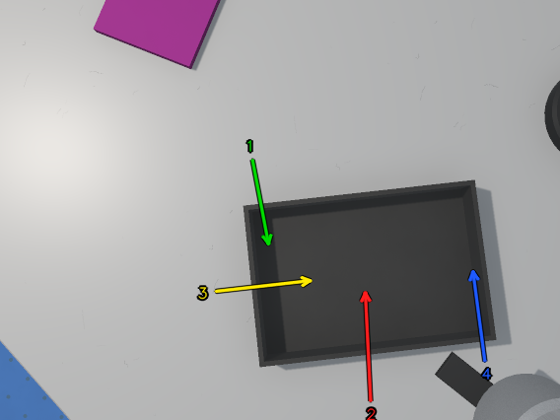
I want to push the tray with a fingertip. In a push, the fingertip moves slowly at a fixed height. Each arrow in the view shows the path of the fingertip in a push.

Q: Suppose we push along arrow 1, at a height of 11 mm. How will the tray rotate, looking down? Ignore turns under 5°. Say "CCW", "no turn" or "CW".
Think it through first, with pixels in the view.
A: The push goes from (252, 160) to (268, 243).
In the view, it goes mostly down.
The center of mass is at (366, 270).
The push's line passes left of the center of mass.
Pushing down, left of the center of mass, turns it counterclockwise.
Answer: CCW
